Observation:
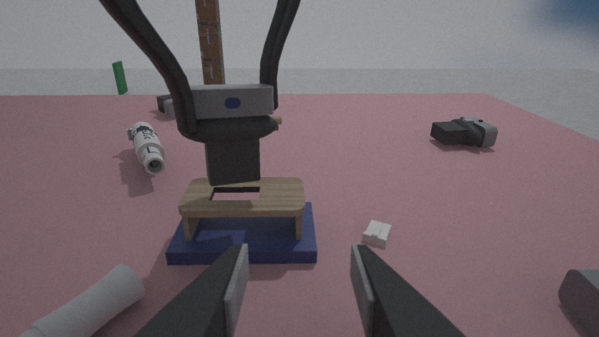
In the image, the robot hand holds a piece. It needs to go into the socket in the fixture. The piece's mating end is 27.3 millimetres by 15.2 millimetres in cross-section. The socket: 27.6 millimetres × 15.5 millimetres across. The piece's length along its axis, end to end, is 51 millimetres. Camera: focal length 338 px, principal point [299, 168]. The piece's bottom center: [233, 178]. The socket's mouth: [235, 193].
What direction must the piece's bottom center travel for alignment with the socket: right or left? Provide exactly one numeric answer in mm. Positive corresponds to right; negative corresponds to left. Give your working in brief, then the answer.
Bottom at [233, 178], socket at [235, 193]
Gap along the axis ≈ 10.4 mm
Pushed straight in, it lands at [234, 194]
Its miss has a component of 0.8 px left
Scale that way ≈ 1.76 px/mm
Offset = 0.8 / 1.76 = 0.5 mm
So: +0.5

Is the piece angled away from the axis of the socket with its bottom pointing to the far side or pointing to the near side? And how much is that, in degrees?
near side, 6 degrees

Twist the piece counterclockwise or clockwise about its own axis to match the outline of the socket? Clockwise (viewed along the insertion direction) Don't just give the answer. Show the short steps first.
Across its bottom, its midline runs from [209, 181] to [256, 176]
Matched to the socket, that would run from [210, 179] to [256, 178]
So it's rolled about 18° counterclockwise
So: clockwise

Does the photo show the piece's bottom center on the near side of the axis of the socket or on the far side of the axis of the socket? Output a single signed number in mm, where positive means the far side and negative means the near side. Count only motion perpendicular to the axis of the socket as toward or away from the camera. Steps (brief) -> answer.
Bottom at [233, 178], socket at [235, 193]
Gap along the axis ≈ 10.4 mm
Pushed straight in, it lands at [234, 194]
Its miss has a component of 1.6 px to the near side
Scale that way ≈ 0.87 px/mm
Offset = 1.6 / 0.87 = 1.8 mm
So: -1.8

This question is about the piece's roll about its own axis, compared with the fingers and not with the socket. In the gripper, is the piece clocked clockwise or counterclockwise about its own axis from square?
clockwise
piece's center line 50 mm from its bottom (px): [228, 88]
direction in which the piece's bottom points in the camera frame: [-0.01, 0.94, 0.34]
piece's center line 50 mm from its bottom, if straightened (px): [226, 90]
